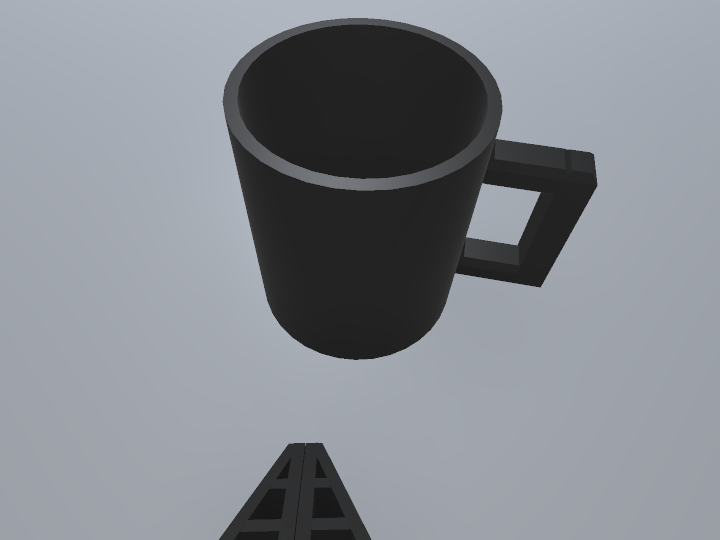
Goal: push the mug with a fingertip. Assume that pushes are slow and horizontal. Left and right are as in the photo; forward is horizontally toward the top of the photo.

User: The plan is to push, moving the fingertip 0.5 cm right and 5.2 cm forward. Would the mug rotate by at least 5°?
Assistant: Yes

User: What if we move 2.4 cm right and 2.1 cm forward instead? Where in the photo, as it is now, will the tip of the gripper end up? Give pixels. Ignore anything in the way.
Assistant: [391, 388]

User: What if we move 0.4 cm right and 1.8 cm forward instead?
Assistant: [324, 399]

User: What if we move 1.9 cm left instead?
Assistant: [234, 462]

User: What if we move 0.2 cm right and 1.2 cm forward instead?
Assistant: [314, 420]

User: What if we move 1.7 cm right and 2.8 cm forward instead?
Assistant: [366, 366]
